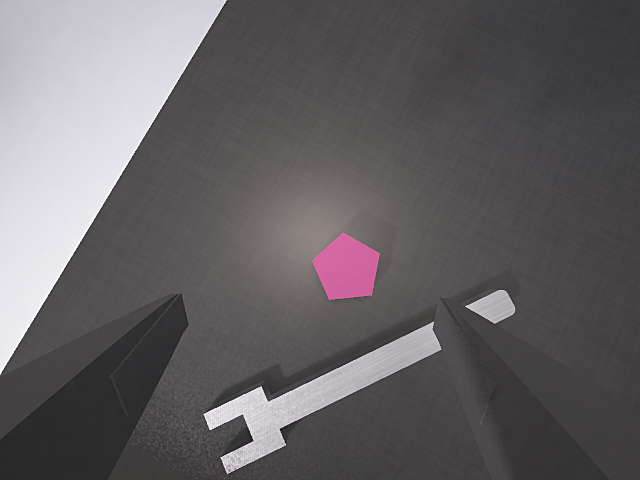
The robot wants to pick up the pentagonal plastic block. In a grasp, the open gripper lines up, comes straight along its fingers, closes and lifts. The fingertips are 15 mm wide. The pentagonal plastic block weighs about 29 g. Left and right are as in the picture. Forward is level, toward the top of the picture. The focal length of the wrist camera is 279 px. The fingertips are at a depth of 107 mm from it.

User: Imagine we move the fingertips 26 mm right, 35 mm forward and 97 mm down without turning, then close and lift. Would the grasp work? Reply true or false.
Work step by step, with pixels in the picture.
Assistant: Open fingertips: (287, 244) and (417, 245)
Their height above the table: 24 mm
Way in: clear.
Between the pads: nothing. They close 3 mm short of it.
Answer: false
